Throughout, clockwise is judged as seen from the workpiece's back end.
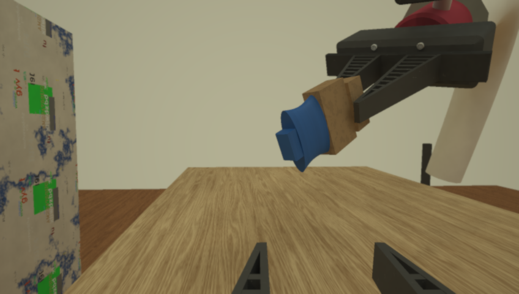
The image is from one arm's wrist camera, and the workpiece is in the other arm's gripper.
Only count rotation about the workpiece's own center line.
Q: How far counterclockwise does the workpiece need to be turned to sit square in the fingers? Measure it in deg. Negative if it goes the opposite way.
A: 12
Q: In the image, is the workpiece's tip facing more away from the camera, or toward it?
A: toward
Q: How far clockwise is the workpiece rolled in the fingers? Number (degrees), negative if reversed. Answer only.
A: 12
